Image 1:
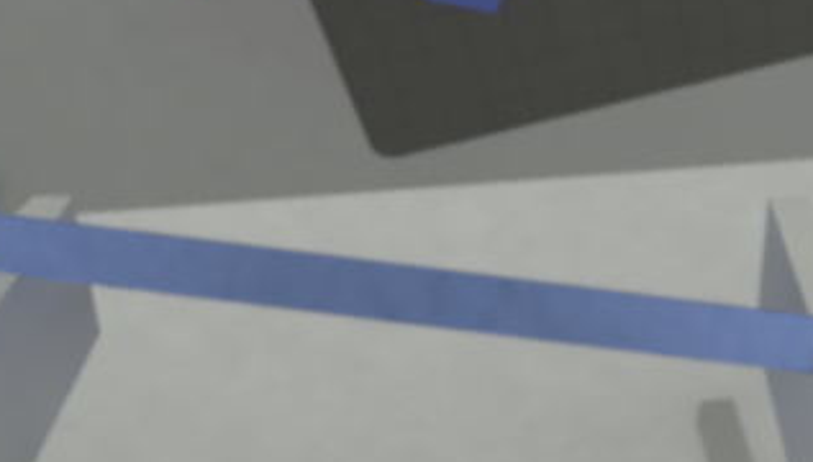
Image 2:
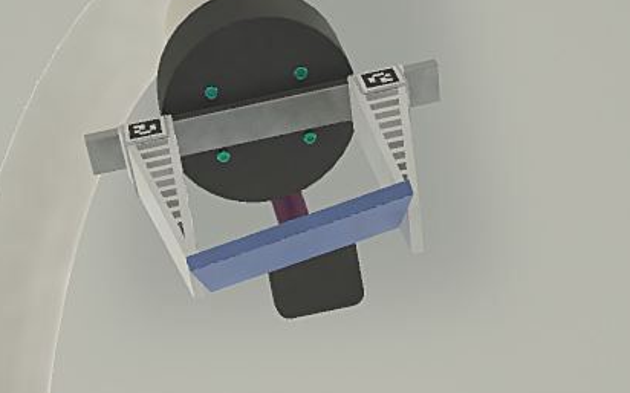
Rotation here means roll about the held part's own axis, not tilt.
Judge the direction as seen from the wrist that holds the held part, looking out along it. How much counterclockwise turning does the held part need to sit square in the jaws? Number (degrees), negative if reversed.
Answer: 7
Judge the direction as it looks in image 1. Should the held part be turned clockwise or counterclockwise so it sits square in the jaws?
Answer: Counterclockwise
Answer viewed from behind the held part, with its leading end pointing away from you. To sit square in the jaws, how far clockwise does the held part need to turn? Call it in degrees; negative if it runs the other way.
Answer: -7
